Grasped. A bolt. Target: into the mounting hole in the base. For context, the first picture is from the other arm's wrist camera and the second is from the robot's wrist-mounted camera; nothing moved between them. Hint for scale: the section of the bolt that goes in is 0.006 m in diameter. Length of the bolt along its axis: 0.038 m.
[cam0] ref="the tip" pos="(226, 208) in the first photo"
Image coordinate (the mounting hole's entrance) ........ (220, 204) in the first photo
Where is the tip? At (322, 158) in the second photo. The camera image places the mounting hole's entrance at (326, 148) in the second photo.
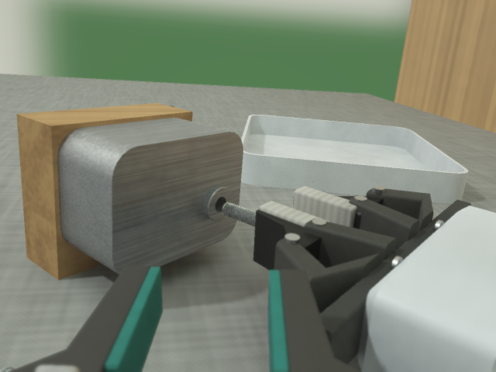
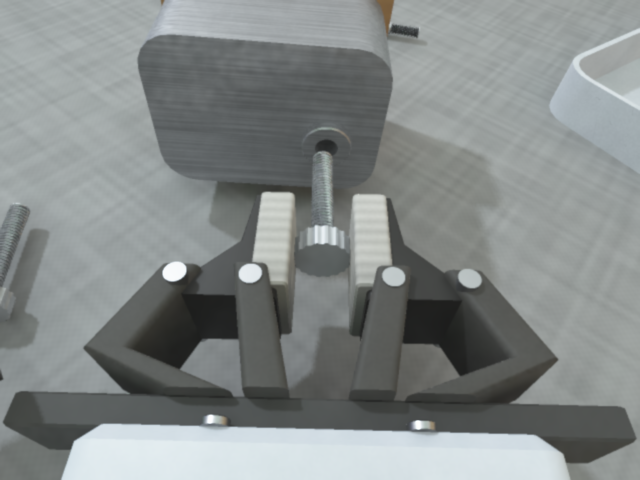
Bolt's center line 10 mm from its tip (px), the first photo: (244, 215)
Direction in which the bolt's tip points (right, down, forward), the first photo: [-0.77, -0.24, 0.59]
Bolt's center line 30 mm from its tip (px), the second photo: (322, 236)
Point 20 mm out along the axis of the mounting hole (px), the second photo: (325, 196)
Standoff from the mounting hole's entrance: 4.2 mm
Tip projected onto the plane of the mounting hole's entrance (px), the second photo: (322, 149)
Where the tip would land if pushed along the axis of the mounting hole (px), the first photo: (219, 205)
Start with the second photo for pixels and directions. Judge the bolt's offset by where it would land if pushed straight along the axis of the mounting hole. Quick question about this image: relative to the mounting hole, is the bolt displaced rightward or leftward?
It's displaced leftward.
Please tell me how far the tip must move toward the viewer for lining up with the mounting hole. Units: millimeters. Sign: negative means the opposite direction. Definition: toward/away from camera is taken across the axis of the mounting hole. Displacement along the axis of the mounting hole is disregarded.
0.2
